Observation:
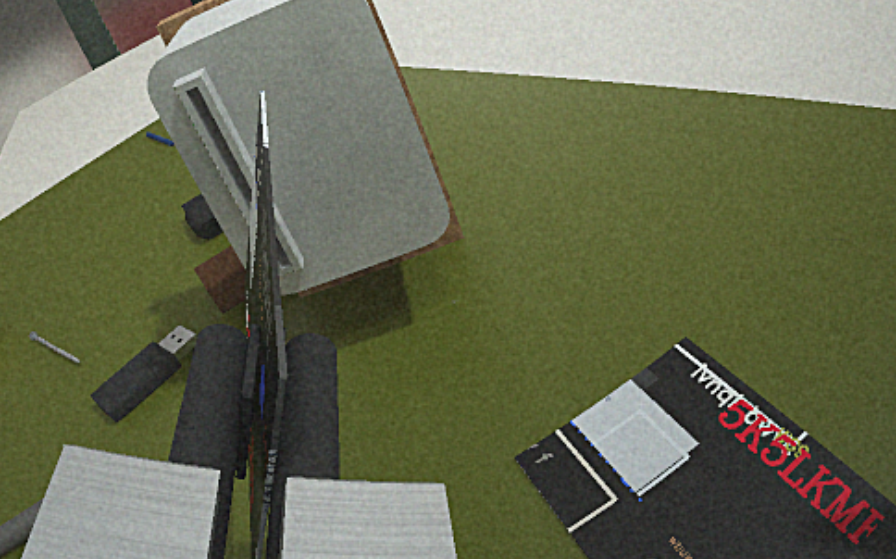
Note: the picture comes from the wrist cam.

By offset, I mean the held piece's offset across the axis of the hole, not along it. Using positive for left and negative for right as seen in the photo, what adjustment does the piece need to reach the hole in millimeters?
+3 mm
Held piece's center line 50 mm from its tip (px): [258, 334]
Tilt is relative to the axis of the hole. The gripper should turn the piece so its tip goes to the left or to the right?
So the tip goes to the right.
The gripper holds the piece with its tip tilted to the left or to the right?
The tip is tilted to the left.
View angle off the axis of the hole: 28.4 deg
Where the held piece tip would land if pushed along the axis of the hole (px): [255, 179]
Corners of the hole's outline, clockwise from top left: [185, 91], [197, 86], [292, 265], [281, 269]
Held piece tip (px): [253, 193]
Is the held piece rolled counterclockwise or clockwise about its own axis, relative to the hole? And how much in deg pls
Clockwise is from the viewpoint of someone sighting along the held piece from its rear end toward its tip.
Clockwise, 29.4 deg
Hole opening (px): [241, 184]
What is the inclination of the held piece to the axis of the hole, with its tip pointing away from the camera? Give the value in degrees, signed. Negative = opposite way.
-0.9
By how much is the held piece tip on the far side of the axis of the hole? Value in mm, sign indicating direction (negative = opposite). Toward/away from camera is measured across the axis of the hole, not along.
-2
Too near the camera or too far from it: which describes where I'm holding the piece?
Too near the camera.
